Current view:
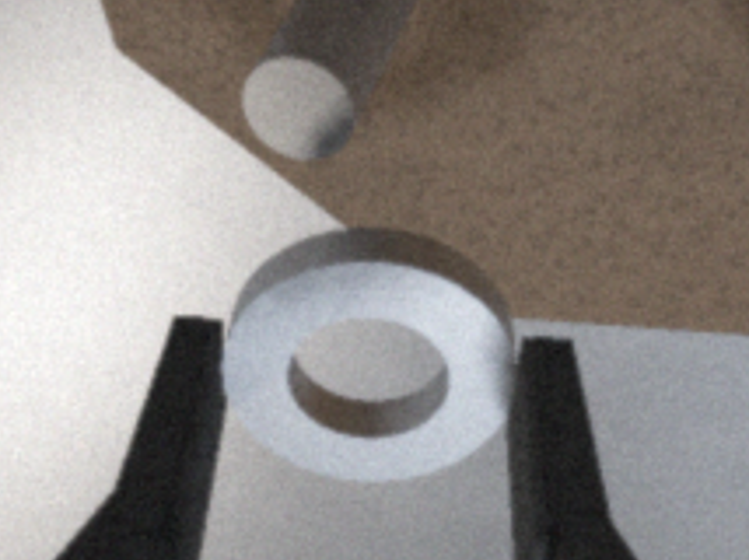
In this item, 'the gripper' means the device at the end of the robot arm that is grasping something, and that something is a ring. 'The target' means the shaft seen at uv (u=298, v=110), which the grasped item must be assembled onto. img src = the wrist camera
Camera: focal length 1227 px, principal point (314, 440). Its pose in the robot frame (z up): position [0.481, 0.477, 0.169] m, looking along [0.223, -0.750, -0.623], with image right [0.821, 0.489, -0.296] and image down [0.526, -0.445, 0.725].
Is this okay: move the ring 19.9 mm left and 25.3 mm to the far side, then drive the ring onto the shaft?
No. That move goes the wrong way. Swing the ring's tail end 11° left and 8° to the far side, pivoting on its leading end. Move the ring 19.9 mm left and 25.3 mm to the near side. Then guide it straight on.
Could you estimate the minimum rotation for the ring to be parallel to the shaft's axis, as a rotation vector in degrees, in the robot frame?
[10, -9, 0]
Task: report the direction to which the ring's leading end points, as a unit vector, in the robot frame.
[-0.16, -0.18, -0.97]
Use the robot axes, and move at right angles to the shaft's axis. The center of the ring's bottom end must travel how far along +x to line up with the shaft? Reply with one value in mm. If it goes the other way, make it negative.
-25.0
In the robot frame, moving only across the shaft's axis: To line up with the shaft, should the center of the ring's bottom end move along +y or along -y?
+y
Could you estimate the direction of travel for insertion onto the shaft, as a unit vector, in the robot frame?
[0.00, 0.00, -1.00]
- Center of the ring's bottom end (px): (370, 343)
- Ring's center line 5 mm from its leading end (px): (369, 368)
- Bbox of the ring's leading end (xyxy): [229, 226, 513, 442]
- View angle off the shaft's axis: 38°
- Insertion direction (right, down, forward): [0.30, -0.72, 0.62]
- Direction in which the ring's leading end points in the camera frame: [0.07, -0.71, 0.70]
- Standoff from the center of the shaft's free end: 4.5 mm
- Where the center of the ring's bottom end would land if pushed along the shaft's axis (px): (379, 320)
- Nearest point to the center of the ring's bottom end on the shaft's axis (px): (286, 132)
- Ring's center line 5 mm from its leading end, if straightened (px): (360, 369)
